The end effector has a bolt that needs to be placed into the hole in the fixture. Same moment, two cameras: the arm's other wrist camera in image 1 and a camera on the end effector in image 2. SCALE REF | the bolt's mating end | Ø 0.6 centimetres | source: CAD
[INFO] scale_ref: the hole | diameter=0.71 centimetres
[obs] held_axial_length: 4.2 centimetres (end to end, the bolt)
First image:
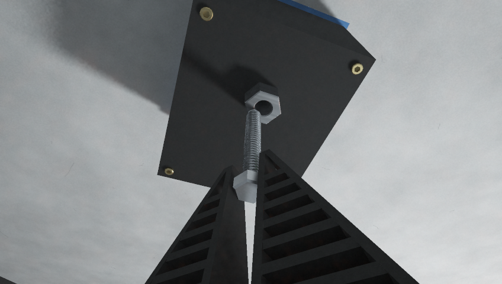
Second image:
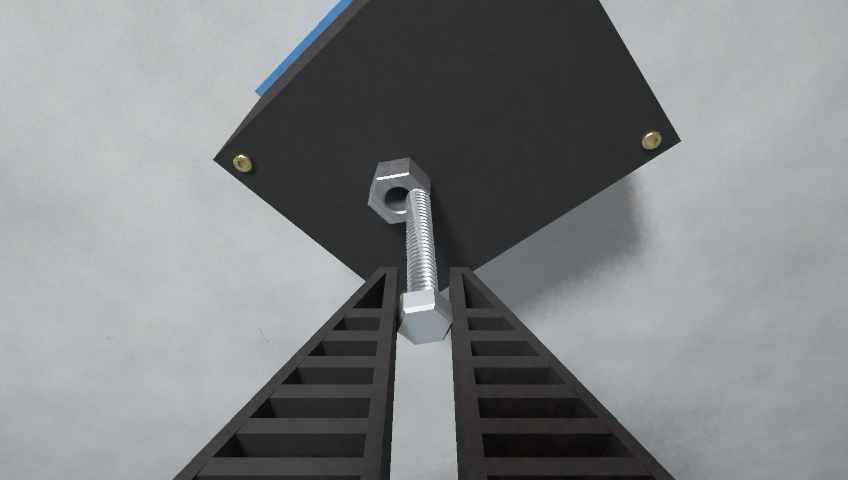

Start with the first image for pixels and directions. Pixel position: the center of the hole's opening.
(263, 108)

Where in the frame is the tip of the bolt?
(253, 115)

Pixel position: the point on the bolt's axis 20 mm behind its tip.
(252, 145)

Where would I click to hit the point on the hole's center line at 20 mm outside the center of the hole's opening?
(265, 137)

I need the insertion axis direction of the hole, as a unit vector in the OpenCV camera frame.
[0.00, -0.60, 0.80]

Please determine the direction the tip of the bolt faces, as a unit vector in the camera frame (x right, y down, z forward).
[0.03, -0.61, 0.79]

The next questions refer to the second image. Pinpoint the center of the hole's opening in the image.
(398, 200)

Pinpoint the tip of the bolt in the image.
(418, 198)

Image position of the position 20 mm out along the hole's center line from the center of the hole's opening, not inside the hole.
(394, 250)

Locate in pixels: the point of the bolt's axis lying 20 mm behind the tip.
(420, 248)

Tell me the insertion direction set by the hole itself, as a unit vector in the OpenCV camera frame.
[0.00, -0.60, 0.80]

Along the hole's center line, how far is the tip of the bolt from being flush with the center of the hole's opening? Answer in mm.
0.2 mm

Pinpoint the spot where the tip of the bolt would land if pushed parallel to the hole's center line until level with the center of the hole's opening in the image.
(418, 197)

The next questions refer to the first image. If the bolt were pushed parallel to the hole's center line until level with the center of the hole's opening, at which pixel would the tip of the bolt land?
(253, 114)

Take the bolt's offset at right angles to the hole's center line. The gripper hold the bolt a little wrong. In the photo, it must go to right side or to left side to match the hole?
Right side

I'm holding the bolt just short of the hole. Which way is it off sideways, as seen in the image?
Left.

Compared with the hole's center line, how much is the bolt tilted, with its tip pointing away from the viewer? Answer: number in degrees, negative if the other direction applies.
-1

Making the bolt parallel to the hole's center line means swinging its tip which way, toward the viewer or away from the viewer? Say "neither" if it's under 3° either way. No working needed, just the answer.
neither

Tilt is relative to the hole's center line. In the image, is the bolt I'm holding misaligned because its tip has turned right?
Yes

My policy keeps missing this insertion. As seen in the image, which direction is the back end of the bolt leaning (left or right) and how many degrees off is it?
Left, 2 degrees

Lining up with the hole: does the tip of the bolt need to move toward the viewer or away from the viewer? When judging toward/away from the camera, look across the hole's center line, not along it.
toward

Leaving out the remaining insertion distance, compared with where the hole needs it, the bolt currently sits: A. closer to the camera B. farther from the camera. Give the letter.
B

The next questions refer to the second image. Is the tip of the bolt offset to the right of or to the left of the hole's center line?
right

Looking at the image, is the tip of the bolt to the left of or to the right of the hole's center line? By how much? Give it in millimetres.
4.7 mm right
